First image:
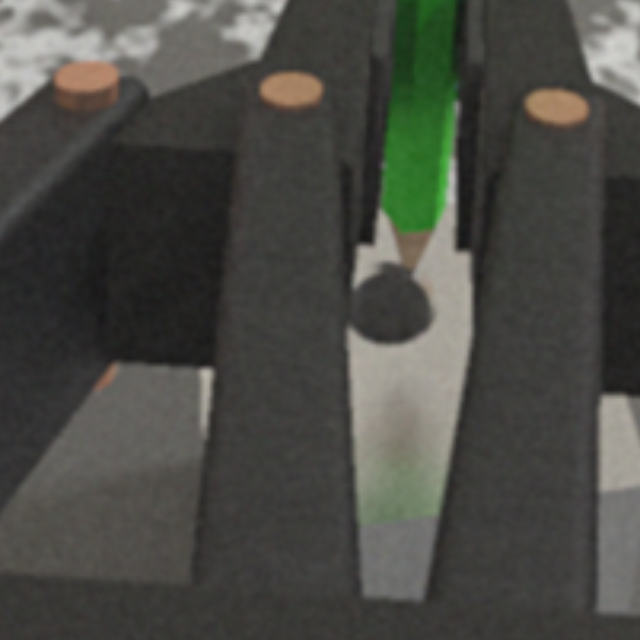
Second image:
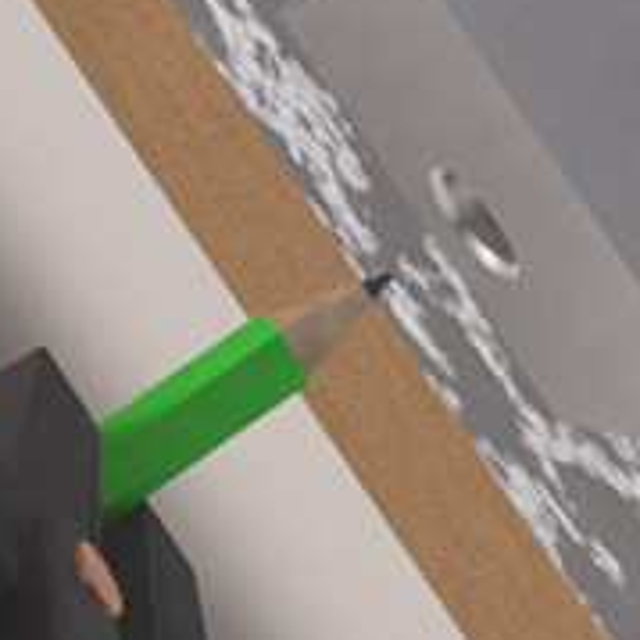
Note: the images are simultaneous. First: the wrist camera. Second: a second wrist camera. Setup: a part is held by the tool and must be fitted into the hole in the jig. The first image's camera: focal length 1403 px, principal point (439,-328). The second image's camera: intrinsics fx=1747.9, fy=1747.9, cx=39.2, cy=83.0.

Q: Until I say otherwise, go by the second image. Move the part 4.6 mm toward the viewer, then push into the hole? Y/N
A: No. That move goes the wrong way. Move the part 4.6 mm away from the viewer. Then push it straight in.

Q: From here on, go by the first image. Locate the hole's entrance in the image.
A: (389,302)

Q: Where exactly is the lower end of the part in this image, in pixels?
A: (408,277)

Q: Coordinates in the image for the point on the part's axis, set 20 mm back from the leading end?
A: (419,147)

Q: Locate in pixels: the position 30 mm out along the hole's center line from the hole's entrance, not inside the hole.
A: (399,114)

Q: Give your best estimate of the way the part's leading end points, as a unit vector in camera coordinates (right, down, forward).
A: [-0.06, 0.89, 0.46]

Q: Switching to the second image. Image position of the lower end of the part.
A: (390,274)

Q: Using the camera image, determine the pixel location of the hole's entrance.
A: (473,222)

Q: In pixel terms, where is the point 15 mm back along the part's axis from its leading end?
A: (242,377)

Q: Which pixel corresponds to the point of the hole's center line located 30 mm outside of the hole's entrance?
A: (189,425)

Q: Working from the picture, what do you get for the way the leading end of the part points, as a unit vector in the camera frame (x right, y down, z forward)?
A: [0.83, -0.54, 0.12]

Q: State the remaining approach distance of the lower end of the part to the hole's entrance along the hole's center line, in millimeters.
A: 9.6 mm

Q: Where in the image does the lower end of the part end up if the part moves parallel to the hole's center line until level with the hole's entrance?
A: (482,209)

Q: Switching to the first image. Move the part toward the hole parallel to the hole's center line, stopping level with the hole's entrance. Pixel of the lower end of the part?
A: (405,334)

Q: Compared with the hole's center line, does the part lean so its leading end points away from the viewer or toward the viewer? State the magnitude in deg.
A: toward, 0.3°

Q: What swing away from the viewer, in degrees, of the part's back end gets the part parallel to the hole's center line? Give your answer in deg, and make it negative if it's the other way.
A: -0.3
